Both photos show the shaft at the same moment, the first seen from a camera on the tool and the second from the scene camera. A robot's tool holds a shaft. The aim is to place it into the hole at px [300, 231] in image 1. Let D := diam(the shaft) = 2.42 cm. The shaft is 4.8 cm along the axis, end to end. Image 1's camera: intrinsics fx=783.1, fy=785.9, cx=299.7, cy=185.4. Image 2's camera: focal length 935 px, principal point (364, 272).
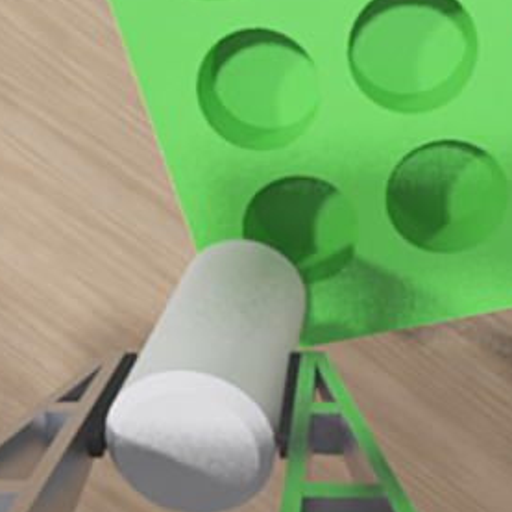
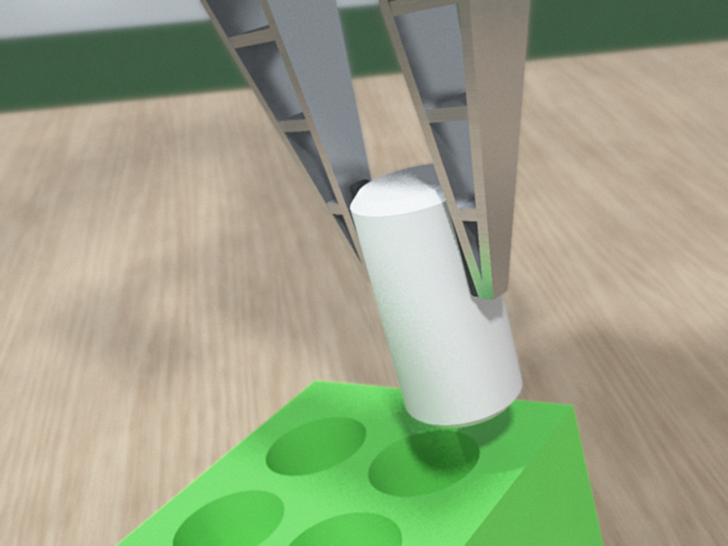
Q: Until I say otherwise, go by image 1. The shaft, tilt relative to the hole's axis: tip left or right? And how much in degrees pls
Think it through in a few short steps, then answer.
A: Tip at (244, 293)
30 mm back along its center line: (212, 381)
If it were straight, that would be at (216, 382)
The difference has a component of 3.7 px left
At about 6.29 px/mm, that's 3.7 / 6.29 = 0.6 mm
Its tail end leans asin(0.6 / 30) = 1° that way, so its tip points right
Answer: right, 1 degree

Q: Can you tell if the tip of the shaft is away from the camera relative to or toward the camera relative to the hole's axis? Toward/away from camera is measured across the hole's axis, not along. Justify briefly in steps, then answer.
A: Image 1: tip at (244, 293), hole at (300, 231)
Image 2: tip at (465, 400), hole at (423, 461)
Let g be the gap along the axis, d the offset away from image 1's camera, and s the offset to the right in image 1
s ≈ -7.7 mm
In image 1 it looks 13.9 mm out along the axis: 0.41 g + 0.91 d + 0.05 s = 13.9
In image 2 it looks 9.6 mm out along the axis: 0.86 g + 0.17 d + 0.49 s = 9.6
Solving: g = 13.7 mm, d = 9.5 mm
Answer: away

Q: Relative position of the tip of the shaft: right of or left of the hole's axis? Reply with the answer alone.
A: left

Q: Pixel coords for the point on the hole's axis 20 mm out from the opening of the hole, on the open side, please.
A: (291, 275)

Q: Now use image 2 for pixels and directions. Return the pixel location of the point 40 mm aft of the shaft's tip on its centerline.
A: (420, 219)

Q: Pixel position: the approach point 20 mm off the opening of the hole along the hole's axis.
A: (400, 380)

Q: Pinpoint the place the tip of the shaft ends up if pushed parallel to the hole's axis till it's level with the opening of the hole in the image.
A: (479, 456)

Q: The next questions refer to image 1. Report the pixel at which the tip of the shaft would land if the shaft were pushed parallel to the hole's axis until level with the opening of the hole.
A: (254, 262)

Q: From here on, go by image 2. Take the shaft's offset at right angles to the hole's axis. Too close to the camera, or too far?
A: Too close.

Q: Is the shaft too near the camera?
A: Yes
